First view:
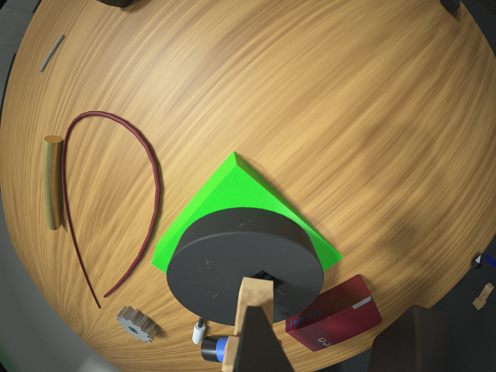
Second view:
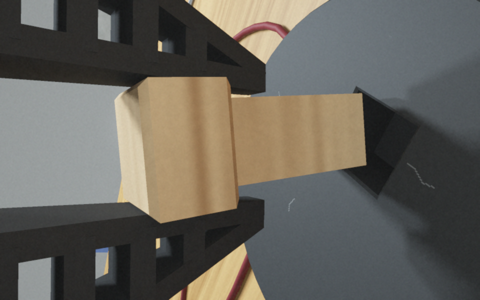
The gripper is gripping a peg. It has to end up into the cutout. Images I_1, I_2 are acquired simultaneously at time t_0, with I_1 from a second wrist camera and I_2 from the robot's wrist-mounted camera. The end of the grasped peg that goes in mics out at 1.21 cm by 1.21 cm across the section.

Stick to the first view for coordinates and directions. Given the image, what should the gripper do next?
Swing the peg's back end 5 deg right and 5 deg towards the camera, pivoting on its tip. Roll it 32 deg clockwise, as seen from its back end. Shift the peg 3 mm right and 3 mm away from the camera. Then guide it straight in.

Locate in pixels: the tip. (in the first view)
(255, 286)

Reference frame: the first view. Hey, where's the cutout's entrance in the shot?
(262, 284)

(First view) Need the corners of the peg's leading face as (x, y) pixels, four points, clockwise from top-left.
(244, 276), (271, 280), (265, 293), (240, 290)

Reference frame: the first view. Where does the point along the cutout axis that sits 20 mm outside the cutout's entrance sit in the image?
(265, 323)

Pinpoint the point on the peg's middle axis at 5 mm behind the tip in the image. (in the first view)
(254, 295)

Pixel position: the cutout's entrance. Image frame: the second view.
(366, 141)

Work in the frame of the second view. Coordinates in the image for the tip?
(340, 130)

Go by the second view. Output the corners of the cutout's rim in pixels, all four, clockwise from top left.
(356, 89), (416, 126), (376, 195), (327, 152)

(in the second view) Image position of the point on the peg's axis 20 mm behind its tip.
(245, 139)

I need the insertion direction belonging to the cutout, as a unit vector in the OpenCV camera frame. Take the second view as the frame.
[0.85, 0.01, 0.53]

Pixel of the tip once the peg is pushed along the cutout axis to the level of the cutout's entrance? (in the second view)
(350, 130)

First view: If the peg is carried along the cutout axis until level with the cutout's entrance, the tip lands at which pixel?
(255, 281)

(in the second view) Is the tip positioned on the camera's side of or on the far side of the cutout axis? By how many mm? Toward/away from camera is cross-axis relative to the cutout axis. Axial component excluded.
4 mm to the far side

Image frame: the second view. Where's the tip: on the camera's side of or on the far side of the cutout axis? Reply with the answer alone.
Far side

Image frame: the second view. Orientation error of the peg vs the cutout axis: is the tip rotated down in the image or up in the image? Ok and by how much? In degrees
6 deg up

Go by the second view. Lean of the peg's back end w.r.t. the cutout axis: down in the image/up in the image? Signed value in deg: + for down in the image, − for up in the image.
6
